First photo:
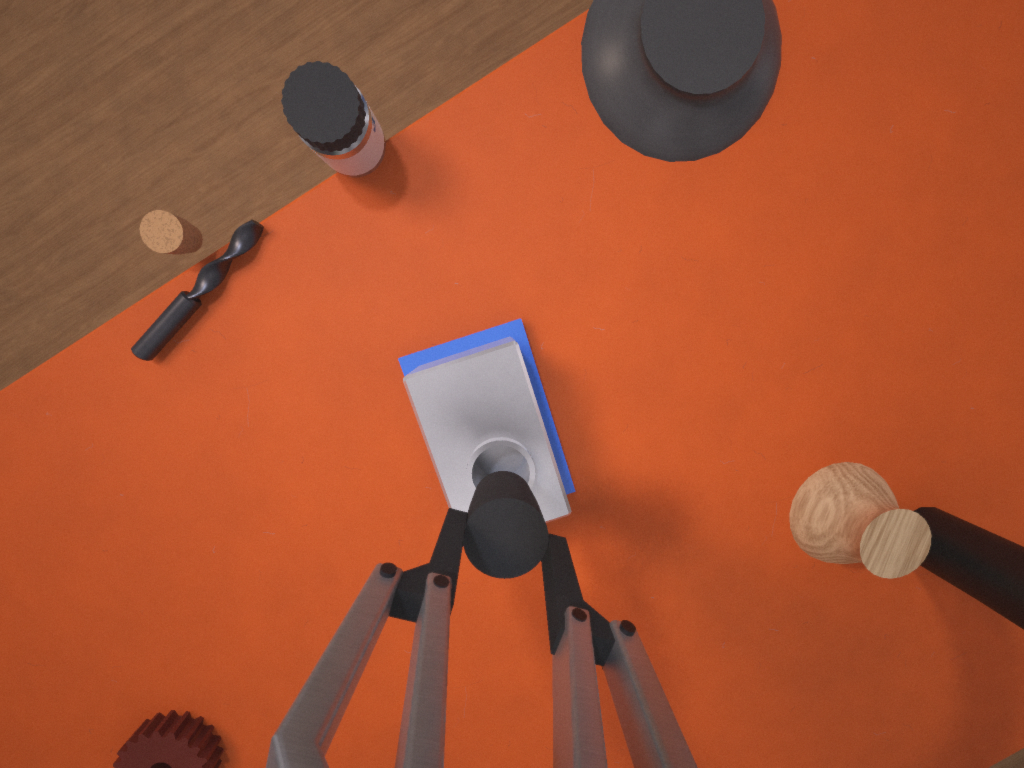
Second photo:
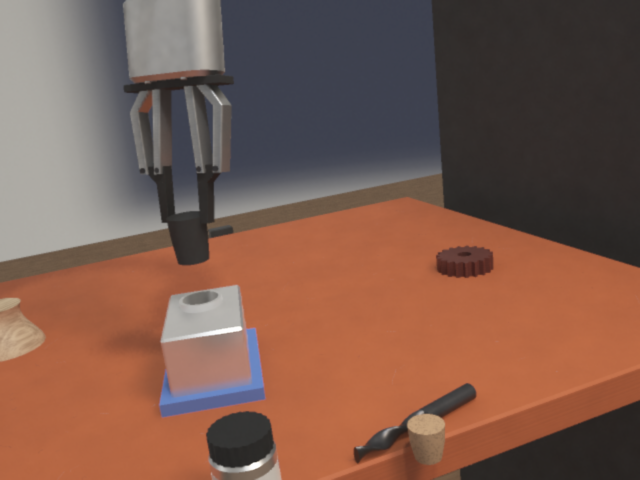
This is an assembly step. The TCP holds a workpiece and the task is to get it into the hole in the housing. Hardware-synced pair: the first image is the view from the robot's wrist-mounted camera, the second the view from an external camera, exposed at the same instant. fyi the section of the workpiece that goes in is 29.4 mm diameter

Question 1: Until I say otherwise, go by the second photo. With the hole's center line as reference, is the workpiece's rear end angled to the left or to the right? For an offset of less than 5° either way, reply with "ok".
ok
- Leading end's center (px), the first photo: (502, 498)
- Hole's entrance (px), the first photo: (500, 473)
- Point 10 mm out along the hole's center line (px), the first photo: (501, 480)
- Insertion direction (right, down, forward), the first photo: [-0.05, -0.15, 0.99]
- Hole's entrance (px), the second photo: (200, 297)
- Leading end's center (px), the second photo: (193, 260)
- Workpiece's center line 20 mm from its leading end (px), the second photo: (189, 236)
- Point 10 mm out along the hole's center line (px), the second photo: (198, 286)
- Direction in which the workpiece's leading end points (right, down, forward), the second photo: [0.12, 0.95, 0.28]
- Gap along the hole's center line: 0.0327 m
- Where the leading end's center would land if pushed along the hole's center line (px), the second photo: (200, 297)
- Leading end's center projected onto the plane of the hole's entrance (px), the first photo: (500, 473)
